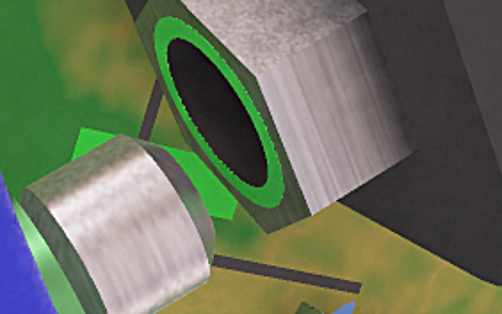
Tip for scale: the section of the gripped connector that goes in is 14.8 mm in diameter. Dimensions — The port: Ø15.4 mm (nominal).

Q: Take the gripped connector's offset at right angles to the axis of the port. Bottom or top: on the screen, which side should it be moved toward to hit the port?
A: top
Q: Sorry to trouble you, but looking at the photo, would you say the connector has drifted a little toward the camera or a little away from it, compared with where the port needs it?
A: toward
